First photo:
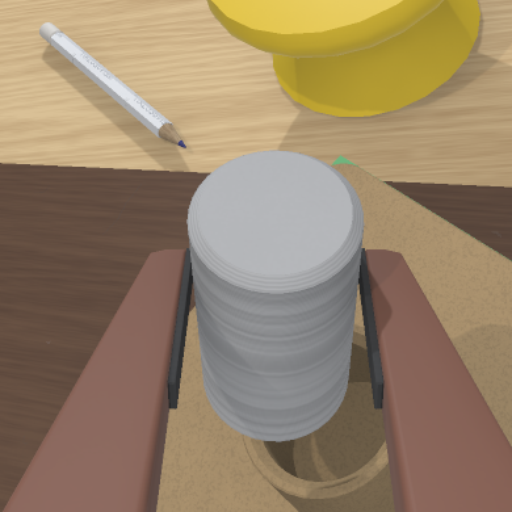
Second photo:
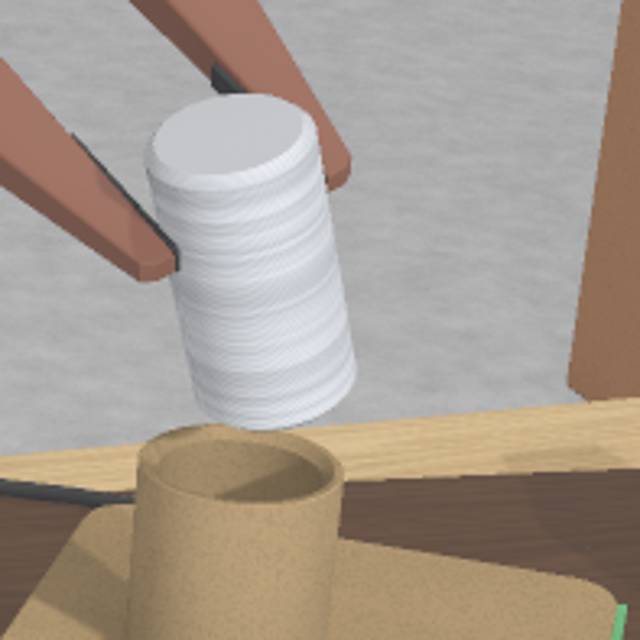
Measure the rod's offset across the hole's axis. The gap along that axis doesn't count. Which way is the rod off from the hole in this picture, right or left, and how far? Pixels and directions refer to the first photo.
Left, 5.5 mm

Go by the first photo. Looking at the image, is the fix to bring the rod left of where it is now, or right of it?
The fix is to bring it right.

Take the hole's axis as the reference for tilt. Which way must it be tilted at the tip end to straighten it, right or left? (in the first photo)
right

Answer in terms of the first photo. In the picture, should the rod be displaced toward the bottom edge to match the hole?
Yes

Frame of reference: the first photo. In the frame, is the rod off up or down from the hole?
up

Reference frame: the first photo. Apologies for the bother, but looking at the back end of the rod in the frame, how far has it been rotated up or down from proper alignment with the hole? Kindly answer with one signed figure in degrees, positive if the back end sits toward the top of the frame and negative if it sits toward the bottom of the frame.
+4°

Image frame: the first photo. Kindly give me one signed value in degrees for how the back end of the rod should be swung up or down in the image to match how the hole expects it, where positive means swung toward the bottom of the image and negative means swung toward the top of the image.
+4°

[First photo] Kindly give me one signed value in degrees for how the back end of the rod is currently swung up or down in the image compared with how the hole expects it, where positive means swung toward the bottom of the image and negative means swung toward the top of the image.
-4°
